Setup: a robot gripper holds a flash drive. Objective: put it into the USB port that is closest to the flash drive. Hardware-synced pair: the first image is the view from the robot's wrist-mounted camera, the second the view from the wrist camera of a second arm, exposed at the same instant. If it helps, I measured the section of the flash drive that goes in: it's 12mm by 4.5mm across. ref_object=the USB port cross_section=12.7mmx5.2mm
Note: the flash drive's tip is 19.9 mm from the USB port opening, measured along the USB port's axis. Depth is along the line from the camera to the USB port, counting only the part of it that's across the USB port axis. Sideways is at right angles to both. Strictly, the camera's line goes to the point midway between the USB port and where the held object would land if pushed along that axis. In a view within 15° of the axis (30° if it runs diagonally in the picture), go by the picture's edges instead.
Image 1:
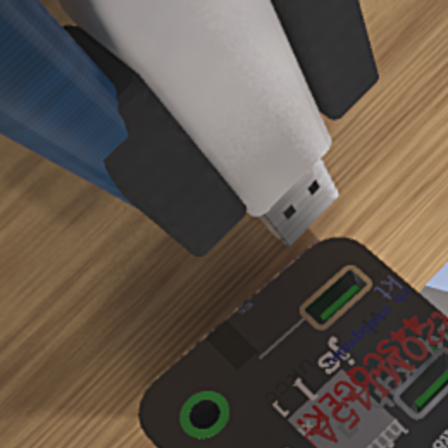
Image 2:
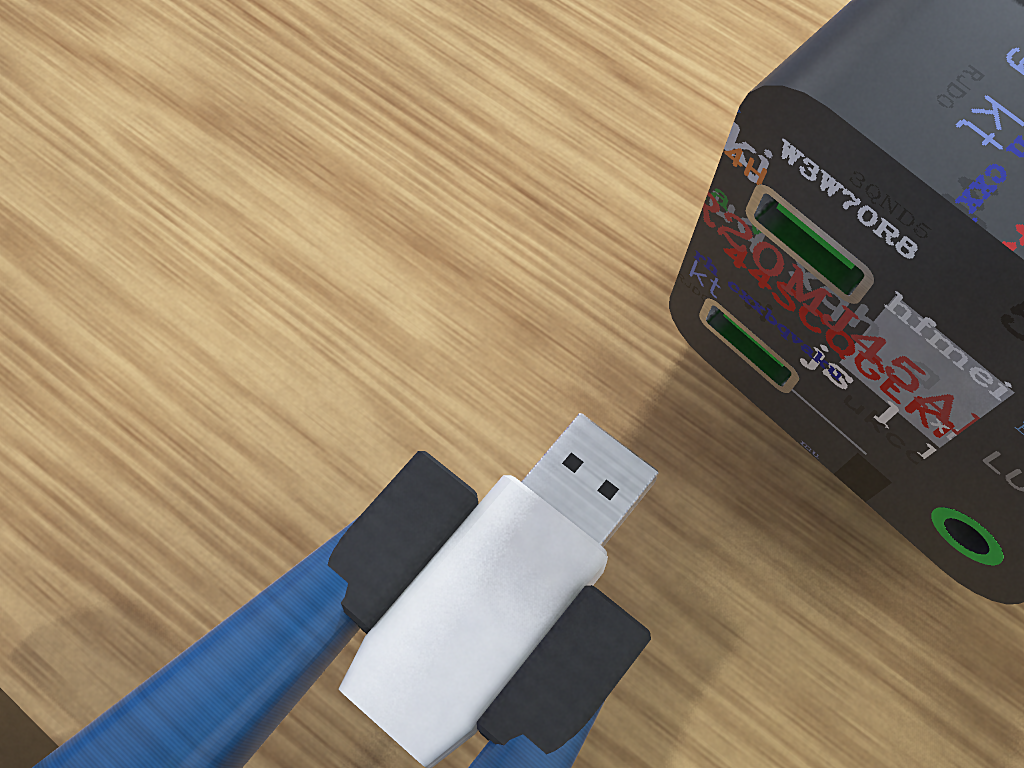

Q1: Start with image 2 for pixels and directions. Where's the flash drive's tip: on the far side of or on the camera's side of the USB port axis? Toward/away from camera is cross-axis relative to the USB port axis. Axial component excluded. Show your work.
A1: Image 2: leading end at [618, 446], USB port at [747, 345]
Image 1: leading end at [305, 213], USB port at [336, 297]
Let g be the gap along the axis, d the offset away from image 2's camera, and s the offset downward in image 2
s ≈ -2.4 mm
In image 2 it looks 19.4 mm out along the axis: 0.9 g + 0.43 d = 19.4
In image 1 it looks 13.7 mm out along the axis: 0.52 g + 0.83 d - 0.19 s = 13.7
Solving: g = 19.9 mm, d = 3.5 mm
So: far side
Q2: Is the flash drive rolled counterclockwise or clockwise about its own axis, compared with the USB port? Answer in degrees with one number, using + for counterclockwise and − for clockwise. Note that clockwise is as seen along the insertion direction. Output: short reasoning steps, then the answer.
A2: Across its leading end, its midline runs from [579, 417] to [657, 476]
Matched to the USB port, that would run from [579, 416] to [657, 477]
So it's rolled about 2° counterclockwise
So: 2
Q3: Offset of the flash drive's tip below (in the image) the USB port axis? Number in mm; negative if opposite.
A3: -2.4
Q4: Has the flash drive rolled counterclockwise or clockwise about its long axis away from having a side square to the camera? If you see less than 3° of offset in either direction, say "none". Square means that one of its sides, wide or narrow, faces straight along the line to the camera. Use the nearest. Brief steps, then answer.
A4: Across its leading end, its midline runs from [579, 417] to [657, 476]
Square to the camera, that would run from [580, 415] to [656, 478]
So it's rolled about 8° counterclockwise
So: counterclockwise
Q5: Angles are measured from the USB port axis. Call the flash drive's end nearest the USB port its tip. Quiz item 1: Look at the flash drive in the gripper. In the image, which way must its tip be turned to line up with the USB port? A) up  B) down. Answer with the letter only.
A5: B
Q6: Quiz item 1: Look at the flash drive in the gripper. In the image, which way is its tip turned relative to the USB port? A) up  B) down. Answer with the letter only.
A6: A
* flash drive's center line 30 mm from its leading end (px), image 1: [195, 41]
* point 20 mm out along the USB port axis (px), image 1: [305, 235]
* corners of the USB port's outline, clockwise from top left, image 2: [713, 303], [793, 372], [782, 387], [705, 320]
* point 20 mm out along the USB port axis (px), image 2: [637, 455]
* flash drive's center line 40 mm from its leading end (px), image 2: [399, 712]
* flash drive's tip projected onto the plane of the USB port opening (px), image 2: [725, 340]
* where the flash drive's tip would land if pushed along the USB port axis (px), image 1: [335, 278]
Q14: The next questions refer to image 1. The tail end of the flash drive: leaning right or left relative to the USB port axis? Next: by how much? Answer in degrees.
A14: left, 5°
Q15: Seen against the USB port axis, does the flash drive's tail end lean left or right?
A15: left
